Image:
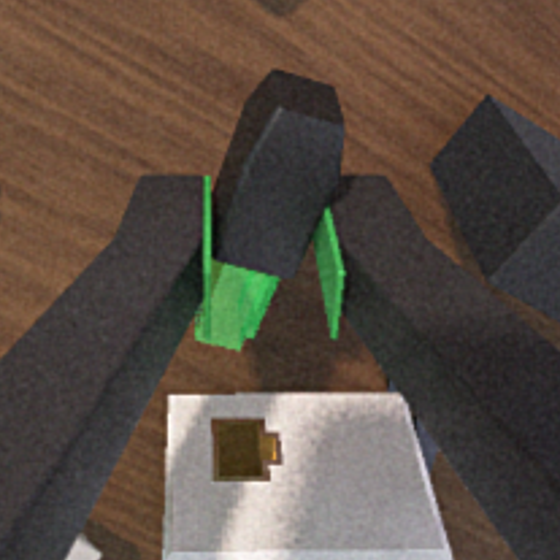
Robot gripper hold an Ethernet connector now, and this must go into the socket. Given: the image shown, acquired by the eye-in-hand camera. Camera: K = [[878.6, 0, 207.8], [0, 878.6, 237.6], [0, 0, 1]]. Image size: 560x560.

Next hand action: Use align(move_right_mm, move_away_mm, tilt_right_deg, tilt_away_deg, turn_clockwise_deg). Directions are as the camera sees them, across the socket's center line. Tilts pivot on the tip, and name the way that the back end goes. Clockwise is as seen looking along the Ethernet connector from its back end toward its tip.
align(3.9, -0.6, -17, 1, -1)
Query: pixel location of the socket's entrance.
(239, 448)
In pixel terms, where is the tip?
(216, 320)
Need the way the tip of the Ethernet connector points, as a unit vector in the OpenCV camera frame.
[-0.30, 0.80, 0.53]
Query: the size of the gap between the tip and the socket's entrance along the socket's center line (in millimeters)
25
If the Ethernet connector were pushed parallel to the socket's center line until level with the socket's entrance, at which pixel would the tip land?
(215, 445)
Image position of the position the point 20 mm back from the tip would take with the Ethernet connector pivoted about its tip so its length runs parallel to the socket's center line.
(217, 201)
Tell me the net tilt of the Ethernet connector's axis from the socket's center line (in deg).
17.4
